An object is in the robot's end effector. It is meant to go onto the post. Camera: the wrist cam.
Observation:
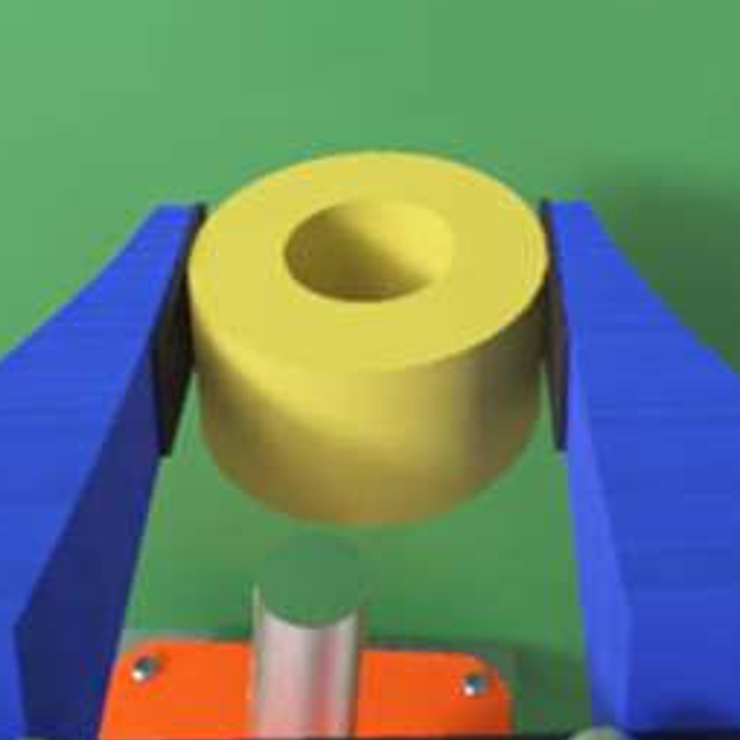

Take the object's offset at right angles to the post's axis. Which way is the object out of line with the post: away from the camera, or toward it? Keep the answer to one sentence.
It is out of line toward the camera.
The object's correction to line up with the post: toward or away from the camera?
Away
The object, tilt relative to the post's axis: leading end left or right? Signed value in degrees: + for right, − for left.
5
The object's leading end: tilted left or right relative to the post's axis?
Right
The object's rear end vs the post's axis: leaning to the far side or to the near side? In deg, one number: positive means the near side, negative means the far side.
1
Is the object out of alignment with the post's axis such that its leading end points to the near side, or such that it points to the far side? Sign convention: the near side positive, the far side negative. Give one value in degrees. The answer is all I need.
-1
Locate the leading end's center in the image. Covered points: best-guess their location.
[372, 390]
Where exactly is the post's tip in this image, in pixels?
[313, 578]
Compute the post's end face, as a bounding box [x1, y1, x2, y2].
[255, 532, 370, 628]
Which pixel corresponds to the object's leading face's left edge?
[201, 393]
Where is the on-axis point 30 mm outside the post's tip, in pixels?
[329, 361]
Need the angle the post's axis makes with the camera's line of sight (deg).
43°
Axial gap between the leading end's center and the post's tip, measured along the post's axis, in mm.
28.7 mm
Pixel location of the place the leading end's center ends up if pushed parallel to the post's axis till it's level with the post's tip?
[354, 599]
